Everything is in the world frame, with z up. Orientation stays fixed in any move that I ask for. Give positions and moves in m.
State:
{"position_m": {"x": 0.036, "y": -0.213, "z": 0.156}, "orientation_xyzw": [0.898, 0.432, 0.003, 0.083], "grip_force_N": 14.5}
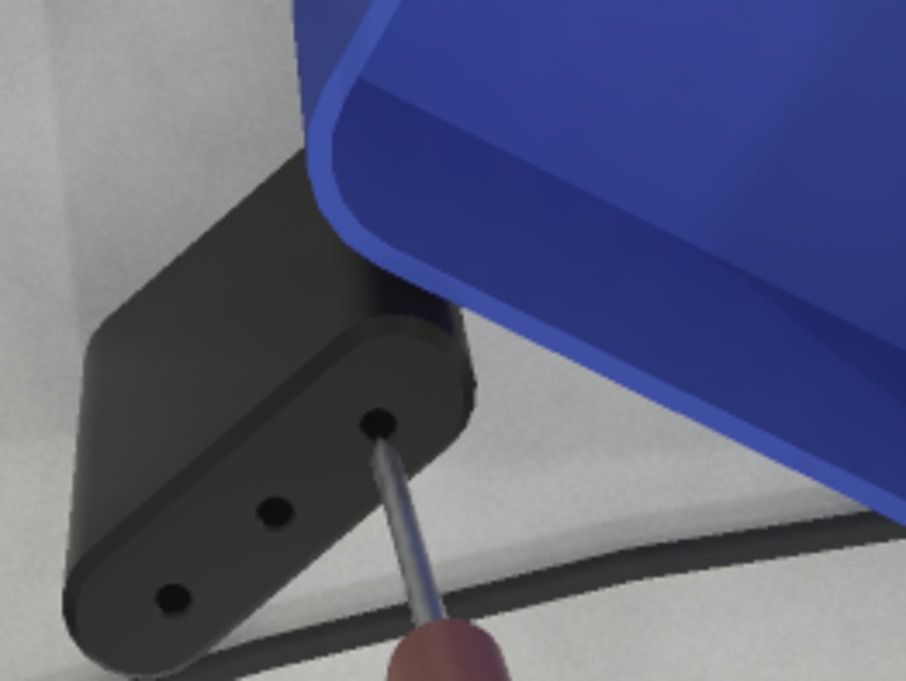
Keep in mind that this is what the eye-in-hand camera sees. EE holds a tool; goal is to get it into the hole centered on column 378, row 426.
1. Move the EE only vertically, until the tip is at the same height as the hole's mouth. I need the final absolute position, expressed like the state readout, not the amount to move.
{"x": 0.036, "y": -0.213, "z": 0.144}
